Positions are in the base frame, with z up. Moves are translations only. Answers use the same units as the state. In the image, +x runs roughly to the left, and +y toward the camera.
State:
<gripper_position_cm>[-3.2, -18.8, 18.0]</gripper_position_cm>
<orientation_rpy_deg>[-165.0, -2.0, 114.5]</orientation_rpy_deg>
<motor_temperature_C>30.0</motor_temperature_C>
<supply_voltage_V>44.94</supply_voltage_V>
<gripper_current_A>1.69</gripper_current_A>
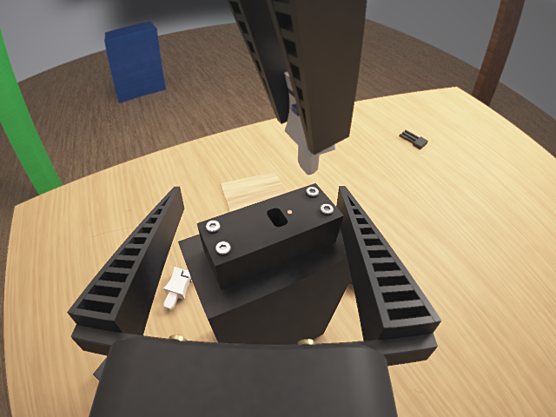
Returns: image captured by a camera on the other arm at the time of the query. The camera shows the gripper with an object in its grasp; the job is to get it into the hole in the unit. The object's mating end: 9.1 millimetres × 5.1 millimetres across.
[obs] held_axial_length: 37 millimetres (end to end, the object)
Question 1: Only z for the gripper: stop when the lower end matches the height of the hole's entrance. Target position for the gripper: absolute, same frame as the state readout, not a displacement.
[-3.2, -18.8, 15.8]
